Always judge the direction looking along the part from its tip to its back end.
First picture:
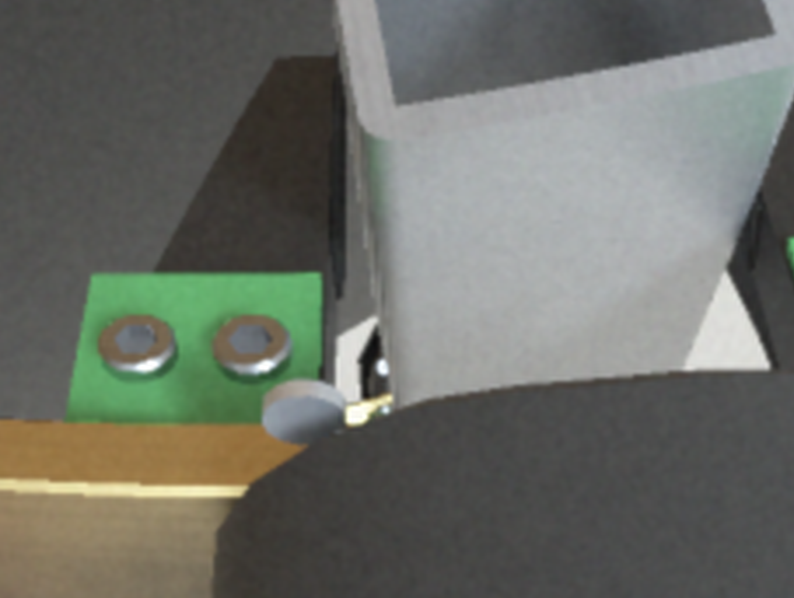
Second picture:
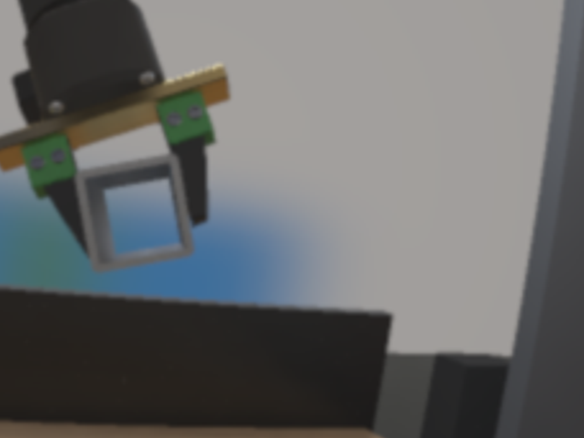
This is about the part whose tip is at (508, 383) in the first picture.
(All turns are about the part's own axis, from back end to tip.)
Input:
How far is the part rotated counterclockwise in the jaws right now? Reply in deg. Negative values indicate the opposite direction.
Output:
-7.5
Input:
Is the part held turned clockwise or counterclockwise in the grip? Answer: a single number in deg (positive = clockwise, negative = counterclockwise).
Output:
7.5
